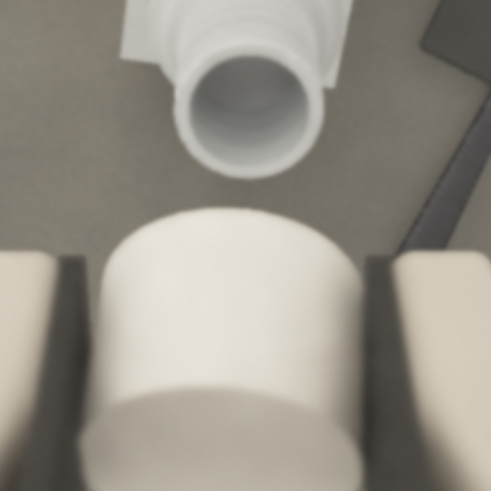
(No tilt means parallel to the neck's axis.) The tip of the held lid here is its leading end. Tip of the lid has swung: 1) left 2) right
2
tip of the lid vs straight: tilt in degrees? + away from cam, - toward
-19°
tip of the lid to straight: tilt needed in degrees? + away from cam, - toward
+19°
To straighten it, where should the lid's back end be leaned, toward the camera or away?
It should be leaned toward the camera.
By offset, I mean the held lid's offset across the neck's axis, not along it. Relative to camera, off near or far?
Far
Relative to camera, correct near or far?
Near
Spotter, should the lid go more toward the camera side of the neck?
Yes
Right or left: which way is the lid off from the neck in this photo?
It's off to the left.
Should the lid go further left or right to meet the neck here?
right
